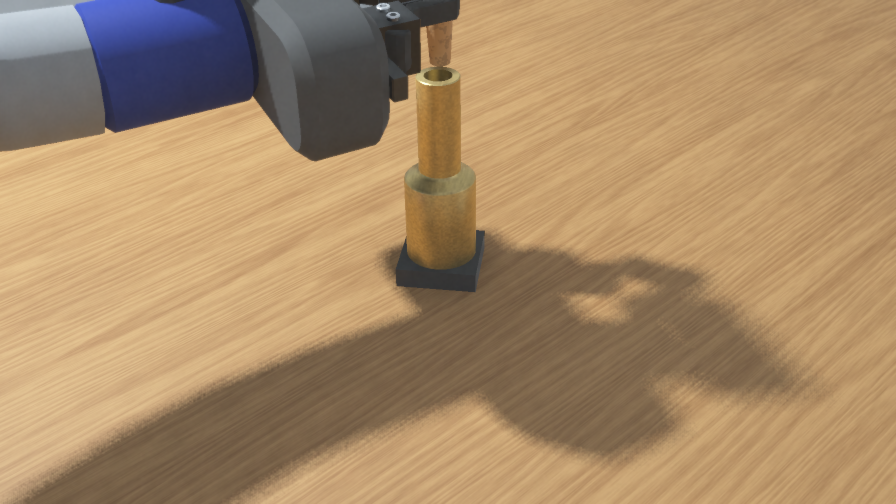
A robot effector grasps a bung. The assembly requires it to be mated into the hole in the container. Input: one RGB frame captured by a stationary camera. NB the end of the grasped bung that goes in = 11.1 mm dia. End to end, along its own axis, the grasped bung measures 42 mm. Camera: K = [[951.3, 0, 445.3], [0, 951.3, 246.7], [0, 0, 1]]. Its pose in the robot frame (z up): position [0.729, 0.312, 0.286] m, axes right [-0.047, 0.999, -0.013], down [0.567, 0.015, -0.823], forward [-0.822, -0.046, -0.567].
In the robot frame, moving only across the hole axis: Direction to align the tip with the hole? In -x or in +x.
+x

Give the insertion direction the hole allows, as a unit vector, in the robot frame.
[0.00, 0.00, -1.00]

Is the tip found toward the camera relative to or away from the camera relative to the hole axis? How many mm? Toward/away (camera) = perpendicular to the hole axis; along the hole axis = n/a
away, 10 mm

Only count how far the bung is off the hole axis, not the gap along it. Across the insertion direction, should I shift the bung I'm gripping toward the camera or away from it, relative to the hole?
I should shift it toward the camera.

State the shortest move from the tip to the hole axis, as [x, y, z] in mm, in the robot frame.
[10.4, -0.3, 0.0]

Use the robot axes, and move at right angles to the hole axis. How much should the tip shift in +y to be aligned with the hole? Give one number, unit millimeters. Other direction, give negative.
0
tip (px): (440, 61)
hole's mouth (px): (438, 75)
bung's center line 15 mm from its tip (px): (439, 27)
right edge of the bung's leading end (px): (450, 61)
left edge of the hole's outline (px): (423, 75)
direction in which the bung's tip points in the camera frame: [0.02, 0.79, 0.61]
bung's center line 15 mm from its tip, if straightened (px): (439, 26)
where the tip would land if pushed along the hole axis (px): (440, 64)
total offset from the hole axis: 10 mm
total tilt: 3.2°
